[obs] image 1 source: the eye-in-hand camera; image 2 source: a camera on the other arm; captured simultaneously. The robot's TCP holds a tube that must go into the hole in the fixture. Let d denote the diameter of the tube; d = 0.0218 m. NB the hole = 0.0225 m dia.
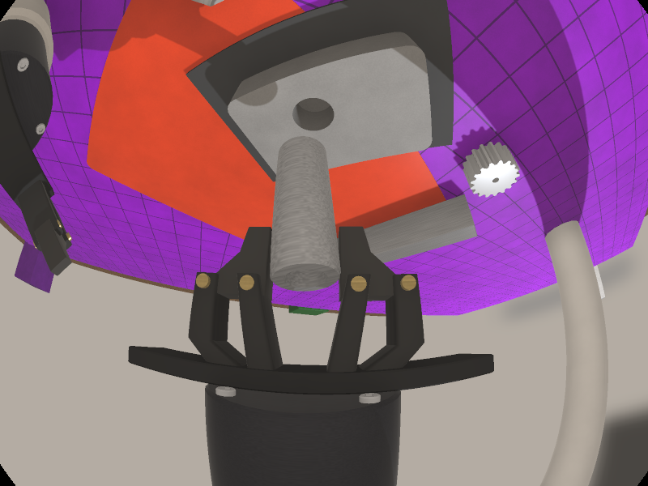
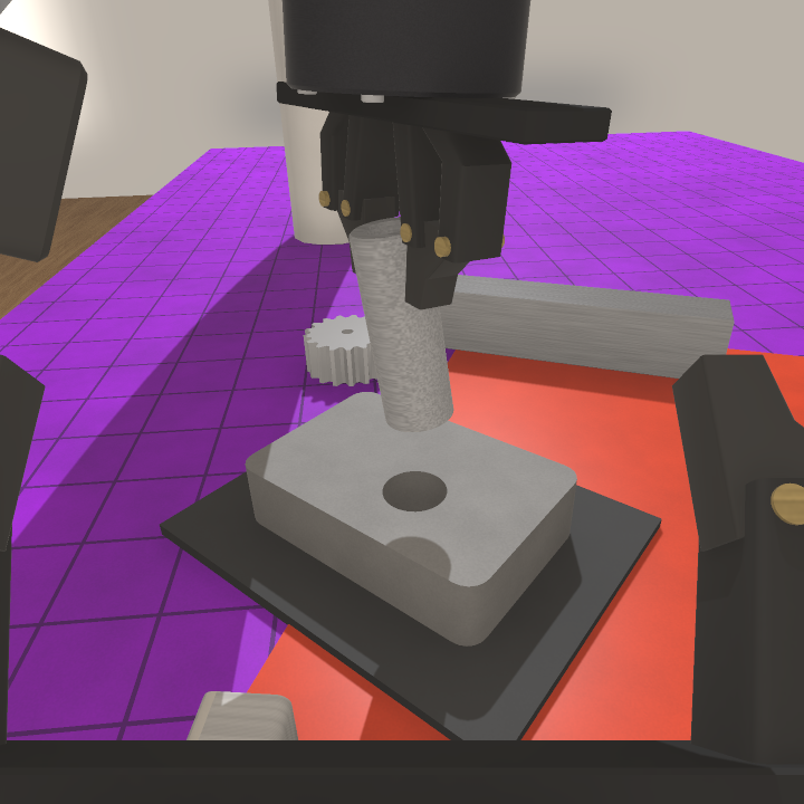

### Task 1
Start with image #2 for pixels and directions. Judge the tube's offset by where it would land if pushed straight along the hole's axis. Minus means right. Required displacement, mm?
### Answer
2 mm
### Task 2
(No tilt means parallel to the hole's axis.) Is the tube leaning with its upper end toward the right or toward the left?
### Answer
Its upper end is leaning toward the left.
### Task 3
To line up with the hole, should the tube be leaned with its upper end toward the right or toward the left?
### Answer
Its upper end should be leaned toward the right.
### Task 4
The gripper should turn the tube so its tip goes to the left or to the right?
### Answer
So the tip goes to the left.
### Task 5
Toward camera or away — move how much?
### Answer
3 mm away from the camera.
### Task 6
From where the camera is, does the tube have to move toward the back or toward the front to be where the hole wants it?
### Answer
back
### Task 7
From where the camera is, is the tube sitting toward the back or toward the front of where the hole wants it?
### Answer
front
